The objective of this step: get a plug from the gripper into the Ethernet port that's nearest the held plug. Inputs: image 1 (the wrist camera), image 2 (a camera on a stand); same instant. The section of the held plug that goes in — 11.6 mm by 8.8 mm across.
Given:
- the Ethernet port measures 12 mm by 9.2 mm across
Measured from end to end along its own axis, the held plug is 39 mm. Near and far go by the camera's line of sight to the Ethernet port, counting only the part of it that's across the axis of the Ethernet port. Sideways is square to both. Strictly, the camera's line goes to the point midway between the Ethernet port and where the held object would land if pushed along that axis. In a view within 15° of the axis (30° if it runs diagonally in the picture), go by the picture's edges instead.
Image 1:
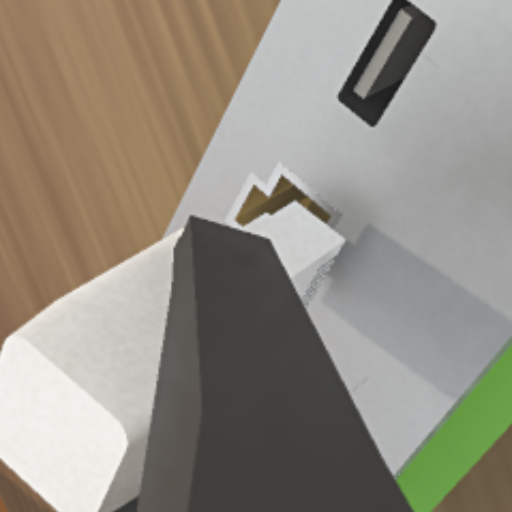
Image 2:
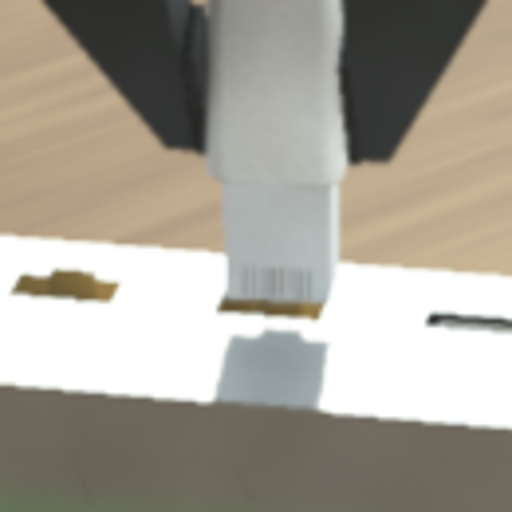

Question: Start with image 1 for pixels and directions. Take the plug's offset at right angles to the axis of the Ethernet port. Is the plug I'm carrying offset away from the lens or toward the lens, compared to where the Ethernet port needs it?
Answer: It's offset toward the lens.
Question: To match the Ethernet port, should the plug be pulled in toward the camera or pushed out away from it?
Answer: Pushed out
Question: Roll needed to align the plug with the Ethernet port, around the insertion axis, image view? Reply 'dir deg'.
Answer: cw 3
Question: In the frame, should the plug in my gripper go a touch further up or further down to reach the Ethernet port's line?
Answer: up
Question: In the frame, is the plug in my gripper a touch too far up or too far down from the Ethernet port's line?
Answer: down
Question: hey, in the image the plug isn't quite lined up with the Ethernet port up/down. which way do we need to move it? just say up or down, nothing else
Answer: up
